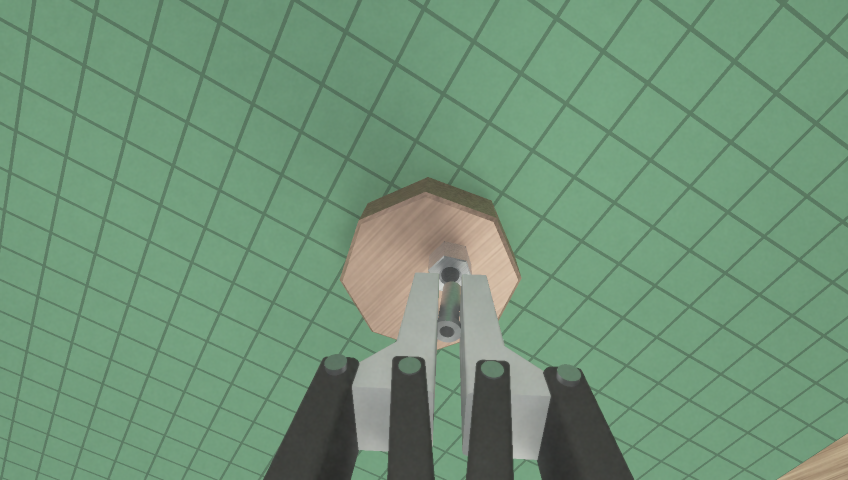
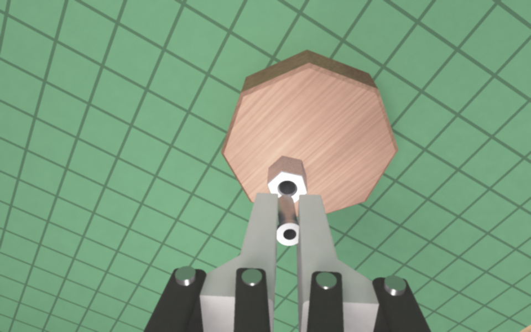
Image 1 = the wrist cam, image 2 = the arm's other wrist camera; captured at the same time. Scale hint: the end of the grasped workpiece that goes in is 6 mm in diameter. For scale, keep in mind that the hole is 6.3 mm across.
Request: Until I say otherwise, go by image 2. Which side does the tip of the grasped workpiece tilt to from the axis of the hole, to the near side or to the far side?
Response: far side
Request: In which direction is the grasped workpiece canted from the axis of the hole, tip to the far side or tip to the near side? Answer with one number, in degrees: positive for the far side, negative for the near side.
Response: 6
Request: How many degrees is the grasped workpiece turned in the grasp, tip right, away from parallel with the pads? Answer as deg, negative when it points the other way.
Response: -4
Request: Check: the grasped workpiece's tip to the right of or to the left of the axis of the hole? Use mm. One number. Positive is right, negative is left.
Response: -0.6
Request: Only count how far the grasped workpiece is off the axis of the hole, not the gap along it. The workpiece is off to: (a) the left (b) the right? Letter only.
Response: a
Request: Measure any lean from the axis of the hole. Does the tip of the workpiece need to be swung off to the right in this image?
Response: Yes.
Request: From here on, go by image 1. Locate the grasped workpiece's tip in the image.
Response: [452, 289]
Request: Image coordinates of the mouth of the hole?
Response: [450, 276]
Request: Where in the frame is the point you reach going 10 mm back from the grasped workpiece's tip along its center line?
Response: [449, 309]
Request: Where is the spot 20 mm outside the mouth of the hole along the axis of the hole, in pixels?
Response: [450, 309]
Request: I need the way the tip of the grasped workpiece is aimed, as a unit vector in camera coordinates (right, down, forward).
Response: [0.13, -0.52, 0.85]
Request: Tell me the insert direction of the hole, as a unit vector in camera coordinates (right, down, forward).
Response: [0.06, -0.42, 0.90]
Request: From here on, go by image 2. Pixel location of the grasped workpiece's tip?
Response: [285, 201]
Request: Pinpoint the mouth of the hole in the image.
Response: [287, 188]
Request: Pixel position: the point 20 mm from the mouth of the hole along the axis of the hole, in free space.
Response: [286, 223]
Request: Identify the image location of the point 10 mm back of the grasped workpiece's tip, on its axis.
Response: [287, 217]
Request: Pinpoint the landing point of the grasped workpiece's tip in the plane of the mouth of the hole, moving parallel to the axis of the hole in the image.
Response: [285, 188]
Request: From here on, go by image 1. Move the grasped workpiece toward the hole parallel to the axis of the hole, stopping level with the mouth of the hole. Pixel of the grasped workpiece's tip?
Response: [452, 276]
